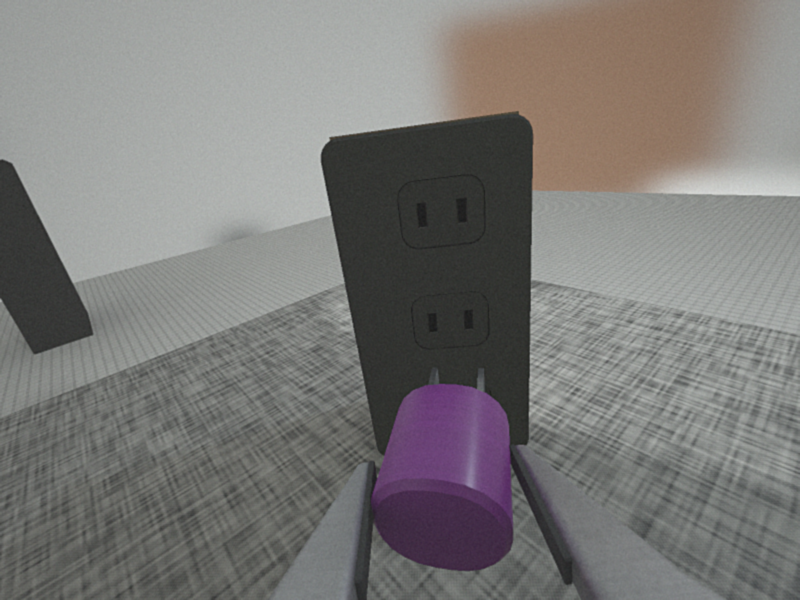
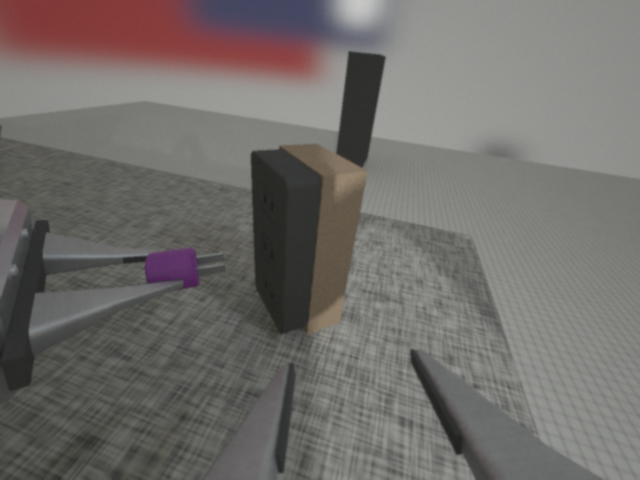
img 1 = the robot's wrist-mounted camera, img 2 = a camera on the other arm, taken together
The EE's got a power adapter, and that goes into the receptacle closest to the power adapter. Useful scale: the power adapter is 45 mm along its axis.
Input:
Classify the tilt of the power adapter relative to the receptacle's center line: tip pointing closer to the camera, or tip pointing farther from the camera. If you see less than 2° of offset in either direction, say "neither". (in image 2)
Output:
Closer
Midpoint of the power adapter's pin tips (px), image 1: (458, 376)
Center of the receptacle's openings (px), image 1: (450, 321)
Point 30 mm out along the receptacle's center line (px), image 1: (457, 370)
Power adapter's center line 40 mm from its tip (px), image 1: (441, 508)
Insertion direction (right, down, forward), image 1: [0.05, -0.41, 0.91]
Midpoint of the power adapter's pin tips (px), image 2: (224, 262)
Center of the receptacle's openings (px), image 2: (268, 251)
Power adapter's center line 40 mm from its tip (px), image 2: (158, 272)
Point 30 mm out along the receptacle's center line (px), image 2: (226, 260)
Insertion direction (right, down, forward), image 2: [0.87, -0.20, 0.46]
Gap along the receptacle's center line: 32 mm
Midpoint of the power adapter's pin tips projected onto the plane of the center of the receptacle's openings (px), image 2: (268, 252)
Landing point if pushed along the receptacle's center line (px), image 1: (450, 324)
